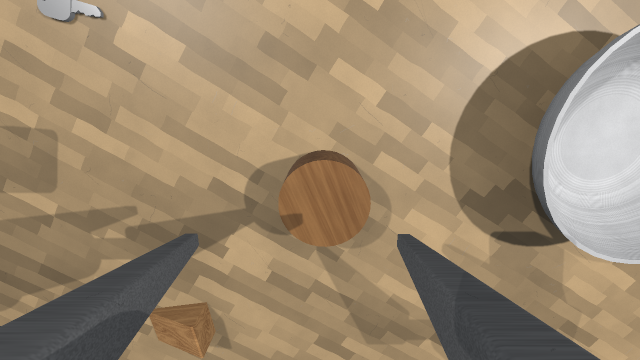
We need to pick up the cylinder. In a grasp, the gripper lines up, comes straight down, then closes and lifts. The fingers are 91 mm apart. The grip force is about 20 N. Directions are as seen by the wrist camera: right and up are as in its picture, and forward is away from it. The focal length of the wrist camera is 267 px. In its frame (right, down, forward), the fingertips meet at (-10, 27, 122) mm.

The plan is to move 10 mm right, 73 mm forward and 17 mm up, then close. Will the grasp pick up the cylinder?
Yes

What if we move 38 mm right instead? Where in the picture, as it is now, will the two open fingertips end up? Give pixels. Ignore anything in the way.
(280, 239) and (479, 239)

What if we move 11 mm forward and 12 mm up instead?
(209, 211) and (392, 211)

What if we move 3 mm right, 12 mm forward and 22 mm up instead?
(214, 191) and (395, 191)

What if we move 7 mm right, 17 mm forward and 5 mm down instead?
(225, 241) and (400, 241)
